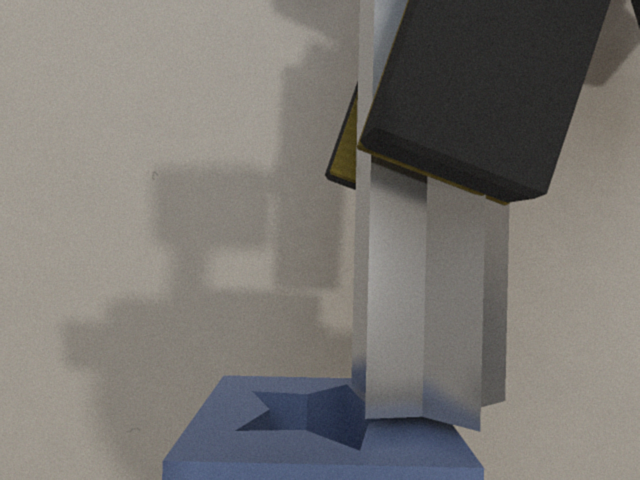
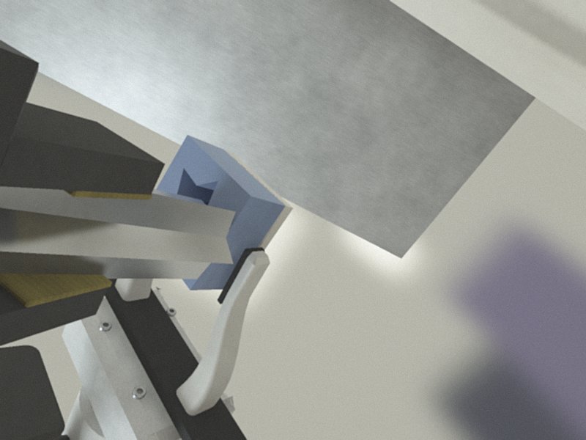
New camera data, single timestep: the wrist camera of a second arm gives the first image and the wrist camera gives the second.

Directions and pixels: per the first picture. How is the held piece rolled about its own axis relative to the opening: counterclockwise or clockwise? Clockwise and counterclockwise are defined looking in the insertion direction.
counterclockwise
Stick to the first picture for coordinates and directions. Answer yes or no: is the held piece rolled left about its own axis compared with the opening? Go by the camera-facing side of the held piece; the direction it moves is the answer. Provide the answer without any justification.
no
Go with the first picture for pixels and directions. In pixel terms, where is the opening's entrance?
[322, 410]
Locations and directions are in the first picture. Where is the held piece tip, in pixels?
[424, 400]
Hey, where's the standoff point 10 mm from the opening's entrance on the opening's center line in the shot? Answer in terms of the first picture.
[323, 346]
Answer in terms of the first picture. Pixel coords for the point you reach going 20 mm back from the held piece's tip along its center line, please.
[427, 272]
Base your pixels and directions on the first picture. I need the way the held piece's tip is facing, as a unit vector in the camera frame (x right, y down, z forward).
[-0.02, 1.00, 0.00]
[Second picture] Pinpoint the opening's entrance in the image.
[188, 209]
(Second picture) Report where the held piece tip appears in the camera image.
[208, 238]
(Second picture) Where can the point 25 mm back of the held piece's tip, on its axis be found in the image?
[136, 229]
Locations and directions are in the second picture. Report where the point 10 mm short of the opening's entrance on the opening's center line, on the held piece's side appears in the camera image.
[163, 204]
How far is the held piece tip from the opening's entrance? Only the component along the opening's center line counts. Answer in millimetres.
2.0 mm
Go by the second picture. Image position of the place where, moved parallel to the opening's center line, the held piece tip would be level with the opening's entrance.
[213, 239]
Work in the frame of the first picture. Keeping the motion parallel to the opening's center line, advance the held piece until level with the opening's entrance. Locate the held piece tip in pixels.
[424, 413]
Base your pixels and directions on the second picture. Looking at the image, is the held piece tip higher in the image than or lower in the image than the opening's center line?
lower
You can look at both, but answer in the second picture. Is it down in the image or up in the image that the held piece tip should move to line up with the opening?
up
